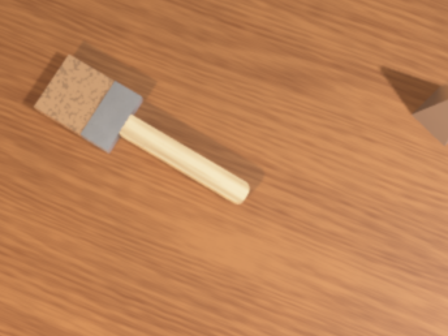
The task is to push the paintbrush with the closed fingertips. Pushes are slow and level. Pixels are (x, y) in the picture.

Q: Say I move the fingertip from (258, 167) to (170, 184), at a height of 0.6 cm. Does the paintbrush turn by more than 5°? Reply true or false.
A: true
